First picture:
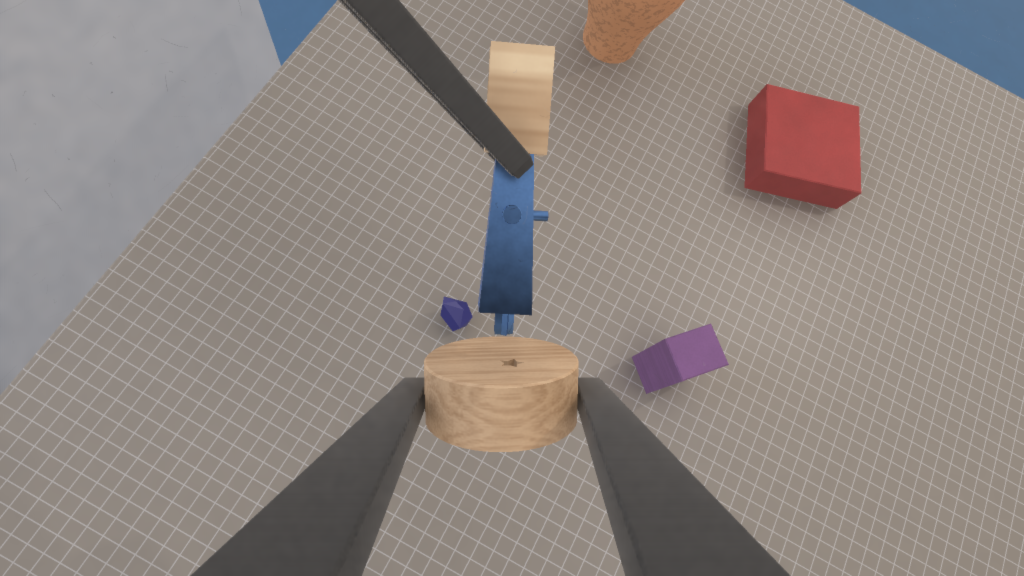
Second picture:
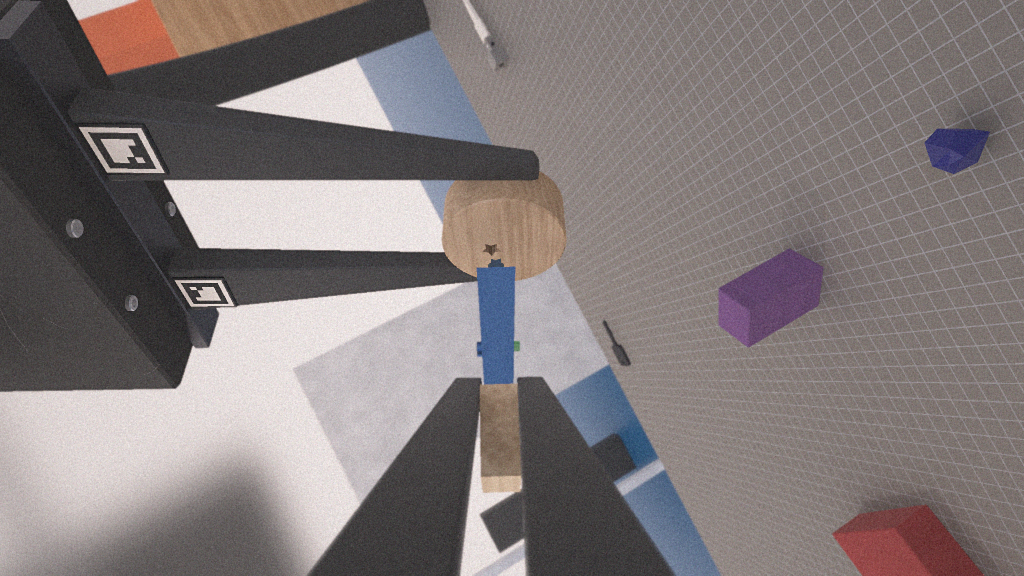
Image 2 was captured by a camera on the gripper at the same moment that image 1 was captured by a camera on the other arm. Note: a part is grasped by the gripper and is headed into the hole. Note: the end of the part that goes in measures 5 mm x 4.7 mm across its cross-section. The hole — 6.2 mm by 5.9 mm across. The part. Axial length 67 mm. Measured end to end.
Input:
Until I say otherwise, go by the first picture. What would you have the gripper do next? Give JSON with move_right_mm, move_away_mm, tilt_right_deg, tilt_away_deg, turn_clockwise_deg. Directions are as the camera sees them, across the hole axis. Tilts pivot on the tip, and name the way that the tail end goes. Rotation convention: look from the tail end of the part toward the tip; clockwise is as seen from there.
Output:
{"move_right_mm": 2.2, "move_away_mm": -1.4, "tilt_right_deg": -4, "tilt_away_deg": -2, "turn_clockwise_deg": -1}
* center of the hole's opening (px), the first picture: (511, 362)
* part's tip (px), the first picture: (502, 333)
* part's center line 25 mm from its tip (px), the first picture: (509, 233)
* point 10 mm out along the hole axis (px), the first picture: (511, 324)
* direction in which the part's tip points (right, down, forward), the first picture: [-0.07, 0.98, 0.18]
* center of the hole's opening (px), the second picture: (491, 249)
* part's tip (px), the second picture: (495, 262)
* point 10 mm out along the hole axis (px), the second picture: (491, 273)
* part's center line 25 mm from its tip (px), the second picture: (497, 333)
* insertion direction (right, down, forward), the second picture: [-0.01, -0.80, 0.60]
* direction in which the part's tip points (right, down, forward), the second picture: [-0.03, -0.83, 0.55]
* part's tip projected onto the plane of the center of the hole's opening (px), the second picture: (496, 244)
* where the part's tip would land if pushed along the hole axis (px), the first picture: (502, 361)
